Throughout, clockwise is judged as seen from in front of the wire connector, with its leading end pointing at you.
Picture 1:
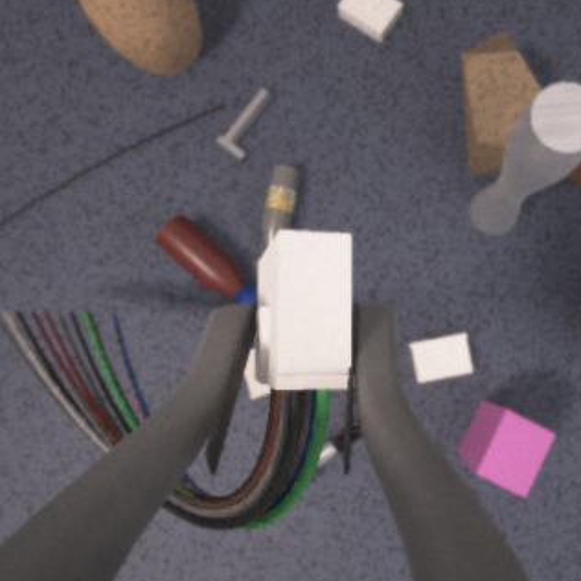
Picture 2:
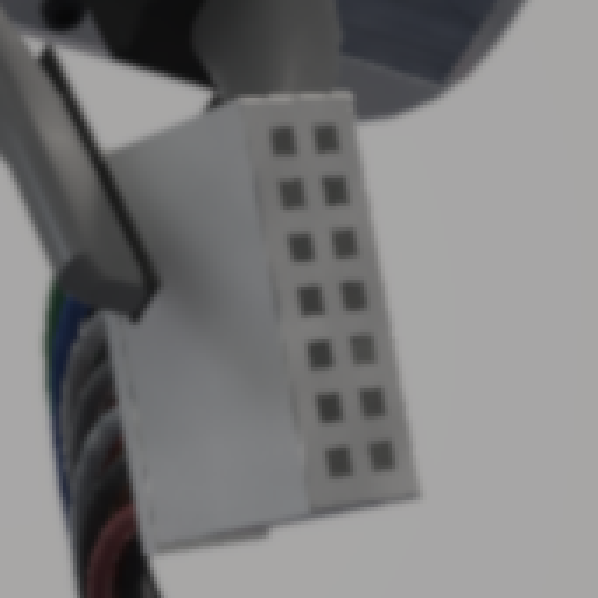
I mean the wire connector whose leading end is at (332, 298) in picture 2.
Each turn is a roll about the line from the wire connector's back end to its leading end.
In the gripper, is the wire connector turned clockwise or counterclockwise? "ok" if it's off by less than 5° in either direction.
Counterclockwise
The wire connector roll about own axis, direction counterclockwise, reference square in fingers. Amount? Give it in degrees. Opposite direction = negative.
17
